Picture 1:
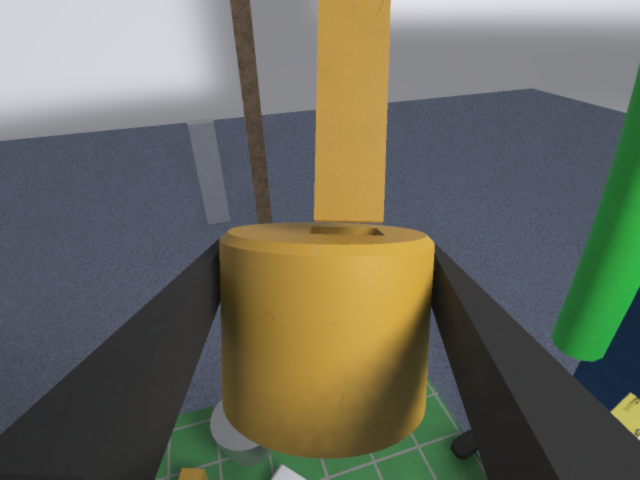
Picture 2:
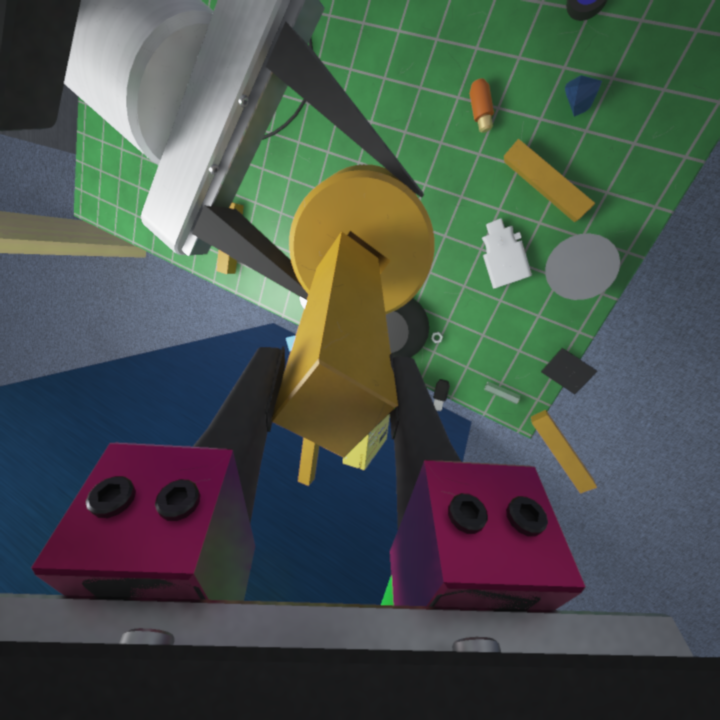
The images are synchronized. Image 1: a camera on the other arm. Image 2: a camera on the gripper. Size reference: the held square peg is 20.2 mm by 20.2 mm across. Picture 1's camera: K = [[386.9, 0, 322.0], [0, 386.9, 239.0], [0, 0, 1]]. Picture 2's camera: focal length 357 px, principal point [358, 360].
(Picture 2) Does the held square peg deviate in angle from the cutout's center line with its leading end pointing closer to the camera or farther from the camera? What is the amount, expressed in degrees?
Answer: Closer, 1 degree
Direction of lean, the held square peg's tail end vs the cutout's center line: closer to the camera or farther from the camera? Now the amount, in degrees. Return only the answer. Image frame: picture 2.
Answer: Farther, 1 degree
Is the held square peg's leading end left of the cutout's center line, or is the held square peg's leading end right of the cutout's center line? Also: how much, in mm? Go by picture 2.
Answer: Left, 4 mm
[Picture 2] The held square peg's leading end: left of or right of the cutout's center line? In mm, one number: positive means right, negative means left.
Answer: -4
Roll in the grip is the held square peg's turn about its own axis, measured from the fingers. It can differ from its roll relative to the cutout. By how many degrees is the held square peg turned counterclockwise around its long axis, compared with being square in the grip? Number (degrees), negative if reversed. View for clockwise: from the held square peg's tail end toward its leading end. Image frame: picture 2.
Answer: -31
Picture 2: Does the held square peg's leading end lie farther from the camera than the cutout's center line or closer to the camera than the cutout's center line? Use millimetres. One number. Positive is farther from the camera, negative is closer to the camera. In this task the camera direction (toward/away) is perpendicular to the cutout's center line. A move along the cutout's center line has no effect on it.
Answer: -2
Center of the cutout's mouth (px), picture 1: [345, 230]
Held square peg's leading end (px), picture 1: [347, 221]
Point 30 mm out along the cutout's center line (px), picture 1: [347, 137]
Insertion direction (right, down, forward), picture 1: [-0.02, 0.99, 0.13]
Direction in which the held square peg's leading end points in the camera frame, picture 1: [-0.02, 1.00, 0.08]
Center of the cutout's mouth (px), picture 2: [356, 266]
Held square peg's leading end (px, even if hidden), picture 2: [347, 262]
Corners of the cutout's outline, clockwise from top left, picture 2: [350, 230], [390, 260], [361, 298], [322, 271]
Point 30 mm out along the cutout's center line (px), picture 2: [352, 287]
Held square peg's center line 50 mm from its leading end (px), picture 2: [342, 308]
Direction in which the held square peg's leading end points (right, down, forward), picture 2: [0.00, -0.55, 0.84]
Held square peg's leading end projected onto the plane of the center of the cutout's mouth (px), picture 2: [347, 260]
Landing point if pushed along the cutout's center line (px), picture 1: [346, 232]
